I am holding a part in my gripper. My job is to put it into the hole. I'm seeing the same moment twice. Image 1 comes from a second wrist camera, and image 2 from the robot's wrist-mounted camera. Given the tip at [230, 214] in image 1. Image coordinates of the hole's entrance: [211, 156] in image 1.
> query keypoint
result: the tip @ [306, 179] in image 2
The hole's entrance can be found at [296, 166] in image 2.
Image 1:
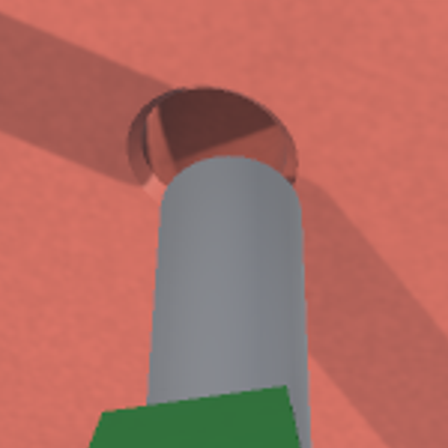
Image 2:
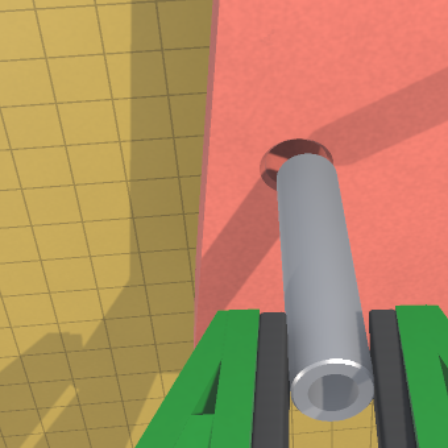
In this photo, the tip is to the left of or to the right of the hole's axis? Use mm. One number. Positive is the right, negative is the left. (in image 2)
1.1

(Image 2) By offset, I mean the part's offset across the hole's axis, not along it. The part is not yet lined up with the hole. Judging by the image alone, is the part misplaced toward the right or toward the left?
Toward the right

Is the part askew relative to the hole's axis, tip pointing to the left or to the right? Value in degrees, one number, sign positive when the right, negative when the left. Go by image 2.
1

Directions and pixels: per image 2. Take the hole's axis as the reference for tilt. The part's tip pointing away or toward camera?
away

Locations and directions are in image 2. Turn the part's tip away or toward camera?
toward

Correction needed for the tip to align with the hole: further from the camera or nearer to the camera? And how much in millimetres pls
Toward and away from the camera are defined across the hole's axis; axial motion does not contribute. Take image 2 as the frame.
1.3 mm further

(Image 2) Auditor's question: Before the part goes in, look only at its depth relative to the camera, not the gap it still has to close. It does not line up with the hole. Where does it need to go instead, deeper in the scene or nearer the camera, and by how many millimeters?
Deeper in the scene, 1.3 mm
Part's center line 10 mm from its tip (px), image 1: [228, 346]
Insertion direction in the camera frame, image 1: [0.19, -0.44, 0.88]
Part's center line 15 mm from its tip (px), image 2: [318, 268]
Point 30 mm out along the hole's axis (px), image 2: [326, 393]
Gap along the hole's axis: 3.7 mm
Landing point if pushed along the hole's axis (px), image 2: [303, 158]
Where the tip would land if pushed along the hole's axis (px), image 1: [239, 169]
